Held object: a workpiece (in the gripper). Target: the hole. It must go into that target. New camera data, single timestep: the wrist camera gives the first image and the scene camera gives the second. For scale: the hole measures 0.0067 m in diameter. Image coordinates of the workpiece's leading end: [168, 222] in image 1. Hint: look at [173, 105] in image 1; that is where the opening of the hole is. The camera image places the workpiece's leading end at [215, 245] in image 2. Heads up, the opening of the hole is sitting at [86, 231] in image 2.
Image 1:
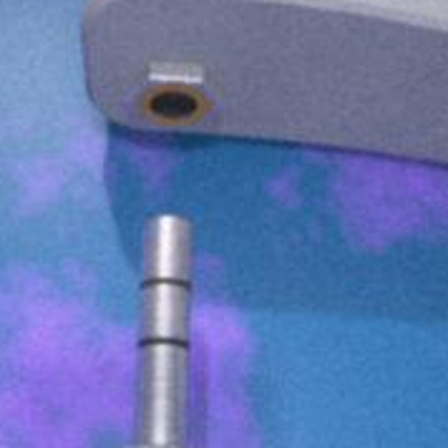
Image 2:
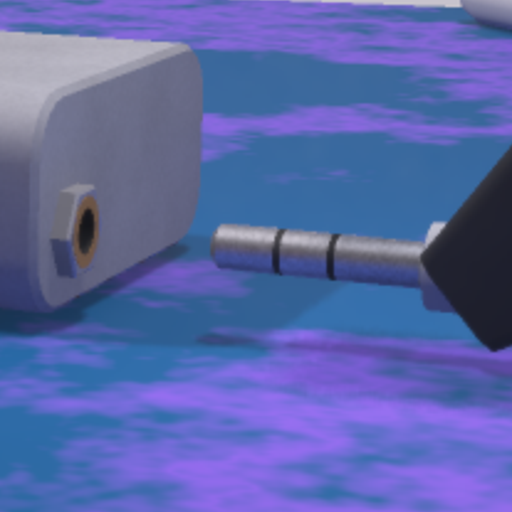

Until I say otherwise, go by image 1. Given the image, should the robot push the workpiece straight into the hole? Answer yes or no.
Yes. It's lined up and straight, so guide it straight in.
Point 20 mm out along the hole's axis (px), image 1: [168, 229]
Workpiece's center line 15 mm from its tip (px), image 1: [164, 332]
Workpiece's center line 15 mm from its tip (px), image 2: [321, 255]
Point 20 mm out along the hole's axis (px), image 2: [223, 245]
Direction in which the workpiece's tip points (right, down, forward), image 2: [-0.88, -0.07, 0.46]
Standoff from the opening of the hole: 18.8 mm
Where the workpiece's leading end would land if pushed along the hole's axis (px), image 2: [86, 232]
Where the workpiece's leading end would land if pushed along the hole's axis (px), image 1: [173, 106]
